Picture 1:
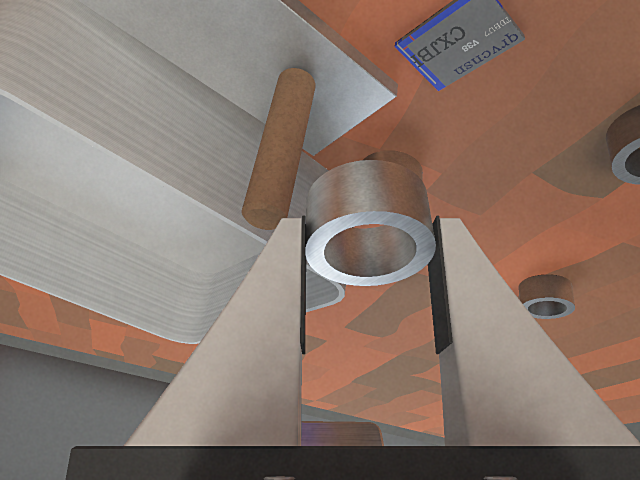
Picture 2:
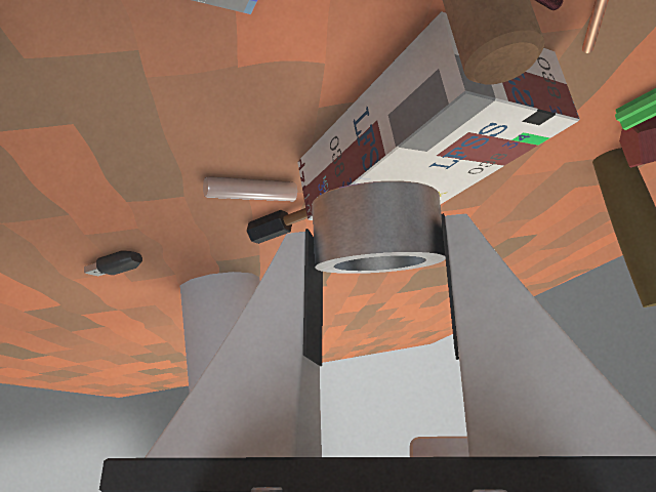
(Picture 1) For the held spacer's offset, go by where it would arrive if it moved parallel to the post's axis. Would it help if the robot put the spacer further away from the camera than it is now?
Yes
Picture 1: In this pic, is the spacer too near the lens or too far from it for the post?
Too near
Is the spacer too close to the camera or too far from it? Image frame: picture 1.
Too close
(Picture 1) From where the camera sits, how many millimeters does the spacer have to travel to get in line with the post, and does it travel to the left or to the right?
25.2 mm, to the left
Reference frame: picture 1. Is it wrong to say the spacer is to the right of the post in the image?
No
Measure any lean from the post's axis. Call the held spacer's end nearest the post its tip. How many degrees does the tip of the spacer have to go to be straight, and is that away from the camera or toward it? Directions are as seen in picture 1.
6°, toward the camera
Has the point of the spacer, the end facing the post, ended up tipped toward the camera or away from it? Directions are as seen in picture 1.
Away from it
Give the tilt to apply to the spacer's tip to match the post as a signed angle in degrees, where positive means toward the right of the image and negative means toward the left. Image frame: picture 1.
+8°
